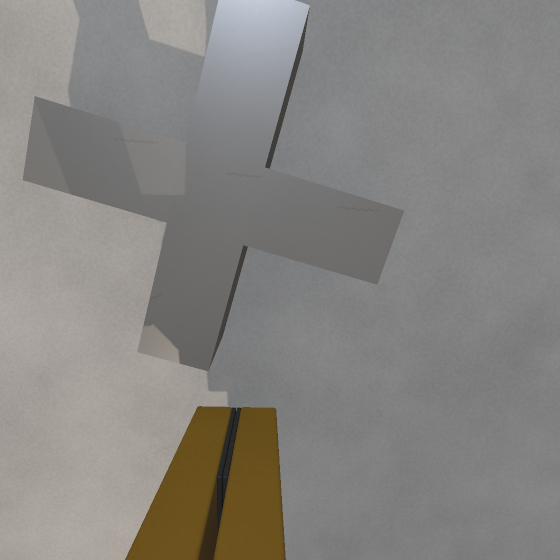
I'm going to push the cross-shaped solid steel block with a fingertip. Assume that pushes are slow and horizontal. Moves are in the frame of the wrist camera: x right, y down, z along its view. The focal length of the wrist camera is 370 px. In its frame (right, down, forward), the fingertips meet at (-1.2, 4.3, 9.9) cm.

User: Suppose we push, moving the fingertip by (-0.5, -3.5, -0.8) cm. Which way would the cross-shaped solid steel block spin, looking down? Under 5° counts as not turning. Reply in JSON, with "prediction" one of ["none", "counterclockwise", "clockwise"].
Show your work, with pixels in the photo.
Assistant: The push goes from (236, 440) to (211, 312).
In the photo, it goes mostly up.
The center of mass is at (223, 195).
The push's line passes left of the center of mass.
Pushing up, left of the center of mass, turns it clockwise.
Answer: {"prediction": "clockwise"}

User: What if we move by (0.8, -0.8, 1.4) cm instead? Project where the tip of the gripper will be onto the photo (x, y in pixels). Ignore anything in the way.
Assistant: (266, 396)
